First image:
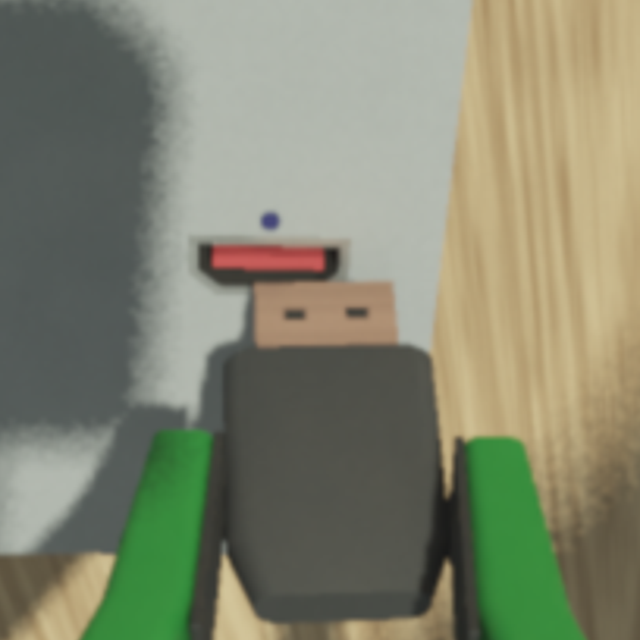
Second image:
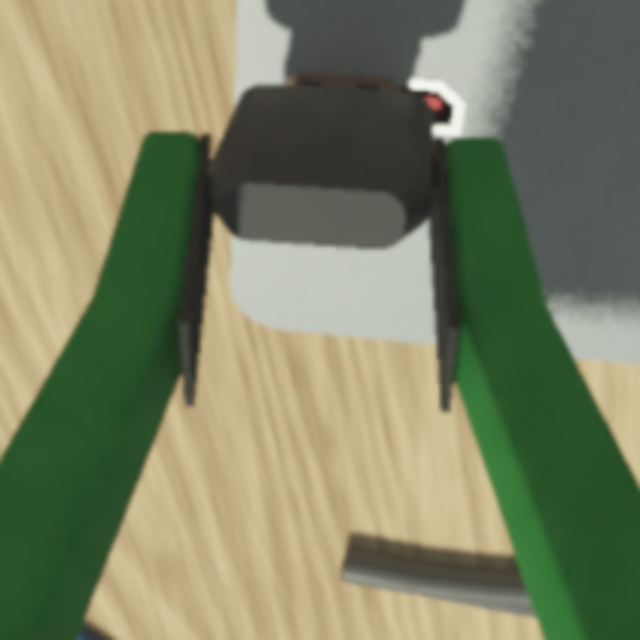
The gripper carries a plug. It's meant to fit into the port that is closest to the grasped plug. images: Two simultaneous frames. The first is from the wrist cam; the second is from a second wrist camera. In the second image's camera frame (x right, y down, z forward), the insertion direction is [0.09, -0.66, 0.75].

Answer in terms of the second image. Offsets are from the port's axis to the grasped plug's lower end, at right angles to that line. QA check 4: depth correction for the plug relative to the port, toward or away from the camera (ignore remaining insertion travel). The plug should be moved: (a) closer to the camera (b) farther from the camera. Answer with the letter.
b
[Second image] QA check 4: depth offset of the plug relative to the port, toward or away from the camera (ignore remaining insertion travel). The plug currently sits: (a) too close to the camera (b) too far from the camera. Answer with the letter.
a
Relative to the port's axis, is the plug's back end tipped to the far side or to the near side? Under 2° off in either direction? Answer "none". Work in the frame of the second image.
Near side
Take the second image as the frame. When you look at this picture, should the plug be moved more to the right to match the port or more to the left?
right
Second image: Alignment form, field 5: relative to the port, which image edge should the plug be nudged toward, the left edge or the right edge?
Right edge
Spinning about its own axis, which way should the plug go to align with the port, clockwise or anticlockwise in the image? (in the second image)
It should go clockwise.
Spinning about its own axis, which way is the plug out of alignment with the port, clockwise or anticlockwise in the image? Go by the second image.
It's out anticlockwise.
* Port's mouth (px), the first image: (268, 266)
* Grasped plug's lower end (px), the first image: (323, 295)
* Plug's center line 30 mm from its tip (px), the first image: (339, 548)
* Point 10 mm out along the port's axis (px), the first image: (270, 320)
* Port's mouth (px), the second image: (390, 103)
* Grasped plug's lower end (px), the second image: (341, 93)
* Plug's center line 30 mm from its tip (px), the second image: (318, 191)
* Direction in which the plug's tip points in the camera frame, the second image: [0.09, -0.39, 0.91]
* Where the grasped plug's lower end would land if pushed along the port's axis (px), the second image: (342, 83)
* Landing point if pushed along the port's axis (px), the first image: (322, 285)
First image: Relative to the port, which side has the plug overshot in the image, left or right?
Right
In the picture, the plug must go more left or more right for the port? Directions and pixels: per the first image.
More left
